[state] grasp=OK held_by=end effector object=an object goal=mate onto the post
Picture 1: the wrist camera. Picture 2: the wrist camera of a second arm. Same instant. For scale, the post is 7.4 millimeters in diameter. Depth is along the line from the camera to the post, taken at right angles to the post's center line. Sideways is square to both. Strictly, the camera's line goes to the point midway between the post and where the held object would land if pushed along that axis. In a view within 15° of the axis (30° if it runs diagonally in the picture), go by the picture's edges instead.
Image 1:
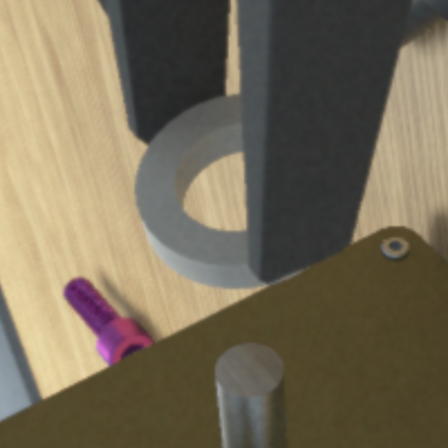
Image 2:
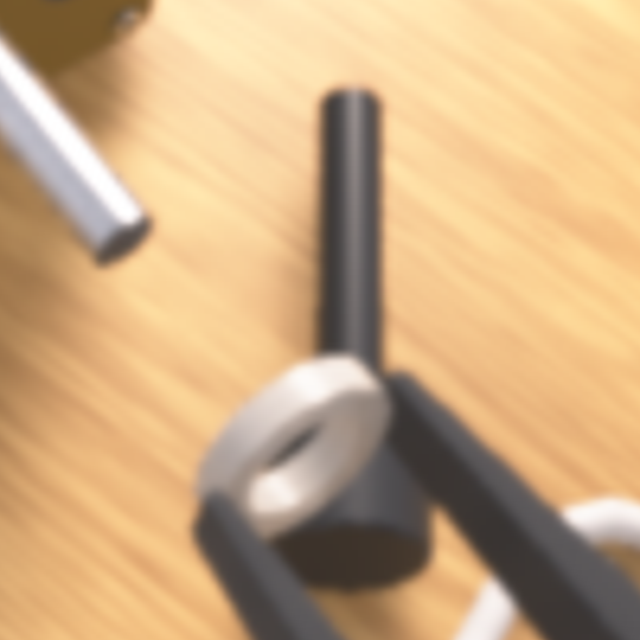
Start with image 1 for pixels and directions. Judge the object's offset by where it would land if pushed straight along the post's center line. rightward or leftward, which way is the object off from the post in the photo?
rightward

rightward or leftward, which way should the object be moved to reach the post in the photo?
leftward

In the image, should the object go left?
Yes

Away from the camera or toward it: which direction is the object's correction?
Toward the camera.

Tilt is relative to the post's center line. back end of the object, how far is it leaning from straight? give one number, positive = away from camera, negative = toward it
-6°

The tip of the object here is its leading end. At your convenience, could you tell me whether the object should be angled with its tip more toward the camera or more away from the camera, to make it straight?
Toward

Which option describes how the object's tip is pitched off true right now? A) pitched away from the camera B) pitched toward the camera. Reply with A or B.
A

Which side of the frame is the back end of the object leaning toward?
Left
